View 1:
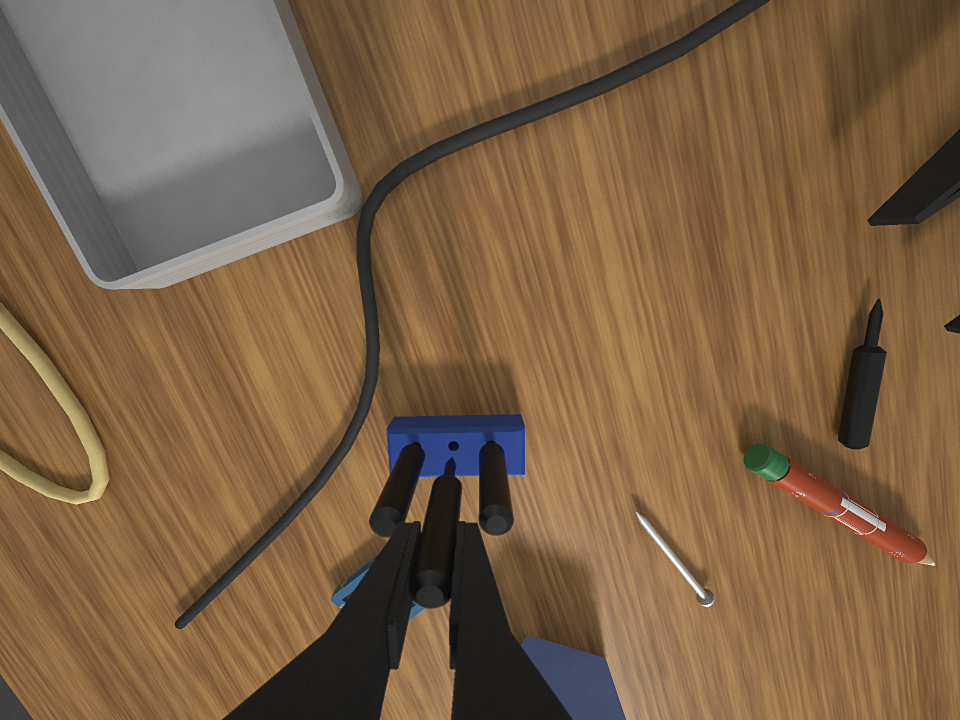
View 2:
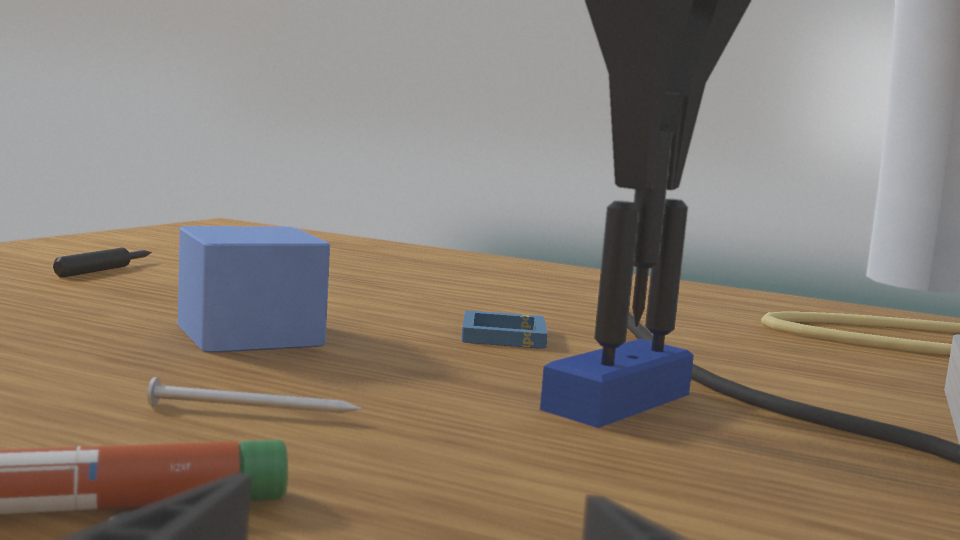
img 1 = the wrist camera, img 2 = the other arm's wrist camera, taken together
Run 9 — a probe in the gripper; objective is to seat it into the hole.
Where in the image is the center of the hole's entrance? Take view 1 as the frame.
(453, 446)
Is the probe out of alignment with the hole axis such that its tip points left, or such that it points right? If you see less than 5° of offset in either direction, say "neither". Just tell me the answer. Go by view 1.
neither
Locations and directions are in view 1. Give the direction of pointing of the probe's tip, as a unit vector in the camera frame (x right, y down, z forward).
[0.00, -0.20, 0.98]
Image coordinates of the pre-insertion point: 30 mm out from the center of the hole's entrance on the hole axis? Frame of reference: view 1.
(447, 486)
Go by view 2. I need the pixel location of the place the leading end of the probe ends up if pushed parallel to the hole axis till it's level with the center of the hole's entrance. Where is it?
(633, 357)
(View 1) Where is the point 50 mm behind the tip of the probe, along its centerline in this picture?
(436, 552)
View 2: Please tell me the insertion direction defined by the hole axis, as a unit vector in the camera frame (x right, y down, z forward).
[-0.07, 0.98, 0.17]
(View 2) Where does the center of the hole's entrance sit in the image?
(633, 357)
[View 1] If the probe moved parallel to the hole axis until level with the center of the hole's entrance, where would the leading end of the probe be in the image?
(453, 446)
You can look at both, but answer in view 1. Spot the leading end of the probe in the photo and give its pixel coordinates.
(452, 457)
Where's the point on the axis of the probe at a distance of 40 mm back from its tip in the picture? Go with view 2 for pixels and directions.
(649, 200)
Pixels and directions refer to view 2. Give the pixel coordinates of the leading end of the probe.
(636, 326)
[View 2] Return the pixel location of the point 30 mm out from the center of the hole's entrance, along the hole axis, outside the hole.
(643, 264)
